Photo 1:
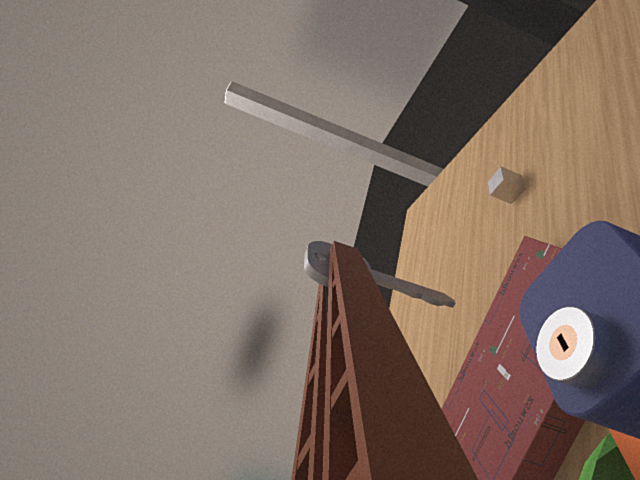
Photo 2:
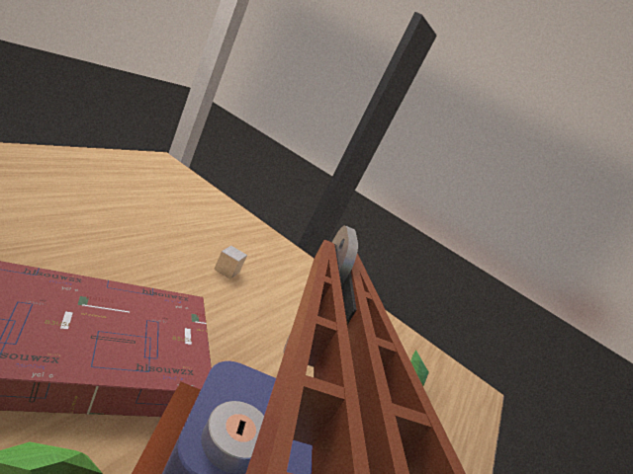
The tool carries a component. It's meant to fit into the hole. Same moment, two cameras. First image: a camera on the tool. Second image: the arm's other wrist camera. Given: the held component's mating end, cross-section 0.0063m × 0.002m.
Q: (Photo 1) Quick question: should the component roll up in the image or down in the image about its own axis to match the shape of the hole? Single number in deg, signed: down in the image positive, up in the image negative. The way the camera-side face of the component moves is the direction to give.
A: 6
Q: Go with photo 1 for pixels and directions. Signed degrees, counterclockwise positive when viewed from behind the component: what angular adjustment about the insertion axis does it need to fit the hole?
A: -6
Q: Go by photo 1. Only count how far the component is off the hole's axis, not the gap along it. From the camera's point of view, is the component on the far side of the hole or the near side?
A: The near side
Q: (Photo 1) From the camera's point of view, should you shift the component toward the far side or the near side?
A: The far side
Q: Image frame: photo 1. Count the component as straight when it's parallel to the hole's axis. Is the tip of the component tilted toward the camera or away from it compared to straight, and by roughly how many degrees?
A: Away from the camera, 3°
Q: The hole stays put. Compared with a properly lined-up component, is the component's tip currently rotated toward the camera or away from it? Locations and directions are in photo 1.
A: The tip is rotated 3° away from the camera.
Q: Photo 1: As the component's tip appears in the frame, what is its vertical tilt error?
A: Tip tilted up
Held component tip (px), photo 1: (453, 303)
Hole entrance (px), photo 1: (562, 342)
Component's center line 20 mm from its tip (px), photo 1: (396, 285)
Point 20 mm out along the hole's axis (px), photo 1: (510, 322)
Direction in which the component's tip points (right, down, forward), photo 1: [0.93, 0.31, 0.18]
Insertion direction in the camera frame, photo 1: [0.93, 0.35, 0.12]
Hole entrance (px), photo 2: (241, 427)
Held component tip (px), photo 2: (286, 351)
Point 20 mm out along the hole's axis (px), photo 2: (261, 391)
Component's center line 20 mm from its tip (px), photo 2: (310, 309)
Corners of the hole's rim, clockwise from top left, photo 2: (240, 419), (246, 421), (242, 436), (235, 433)
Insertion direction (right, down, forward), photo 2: [-0.43, 0.83, 0.34]
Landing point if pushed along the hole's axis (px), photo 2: (241, 433)
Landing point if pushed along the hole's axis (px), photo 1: (566, 346)
